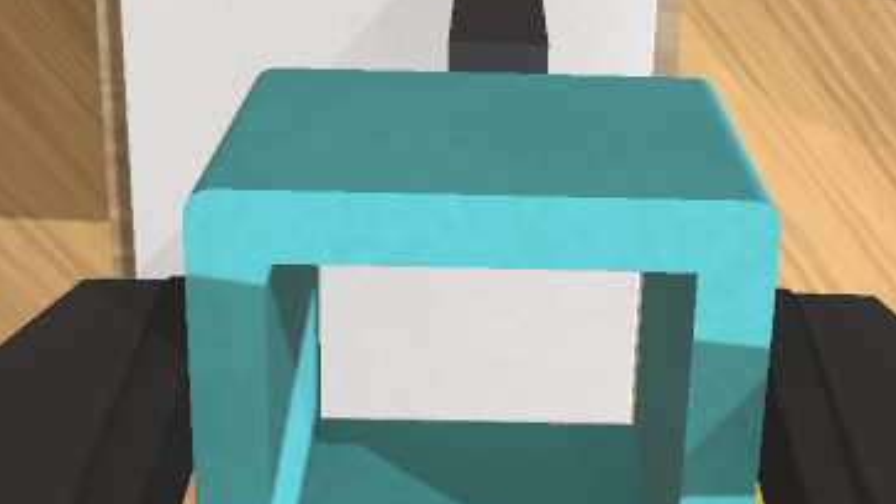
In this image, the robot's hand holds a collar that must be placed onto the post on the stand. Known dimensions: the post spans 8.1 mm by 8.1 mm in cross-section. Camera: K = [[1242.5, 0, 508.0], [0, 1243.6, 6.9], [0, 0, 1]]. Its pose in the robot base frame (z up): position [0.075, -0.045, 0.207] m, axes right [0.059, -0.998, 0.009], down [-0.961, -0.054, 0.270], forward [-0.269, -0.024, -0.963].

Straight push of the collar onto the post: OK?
Yes. It's lined up and straight, so push it straight on.
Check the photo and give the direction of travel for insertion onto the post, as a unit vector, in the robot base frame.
[0.00, 0.00, -1.00]
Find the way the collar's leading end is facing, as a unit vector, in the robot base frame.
[0.00, 0.00, -1.00]
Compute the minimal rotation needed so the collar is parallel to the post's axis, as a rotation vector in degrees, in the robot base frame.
[0, 0, 0]
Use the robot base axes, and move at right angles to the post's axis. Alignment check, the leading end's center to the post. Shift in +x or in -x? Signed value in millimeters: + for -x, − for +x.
0.0
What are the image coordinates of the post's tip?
(497, 90)
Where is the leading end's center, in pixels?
(481, 280)
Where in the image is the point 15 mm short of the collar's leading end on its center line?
(477, 440)
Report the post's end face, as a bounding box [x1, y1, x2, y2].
[446, 41, 548, 138]
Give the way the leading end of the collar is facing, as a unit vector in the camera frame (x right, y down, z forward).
[-0.01, -0.27, 0.96]
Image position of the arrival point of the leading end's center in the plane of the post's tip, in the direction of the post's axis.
(486, 90)
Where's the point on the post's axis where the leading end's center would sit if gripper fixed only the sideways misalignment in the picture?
(497, 280)
